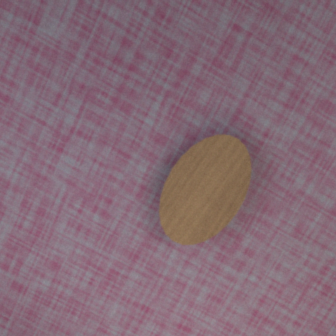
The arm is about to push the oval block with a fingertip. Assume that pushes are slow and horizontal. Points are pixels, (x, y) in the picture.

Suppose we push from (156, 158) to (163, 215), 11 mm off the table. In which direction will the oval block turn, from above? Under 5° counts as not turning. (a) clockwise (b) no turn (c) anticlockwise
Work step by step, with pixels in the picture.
In the picture, it goes mostly down.
The center of mass is at (204, 190).
The push's line passes left of the center of mass.
Pushing down, left of the center of mass, turns it counterclockwise.
Answer: c
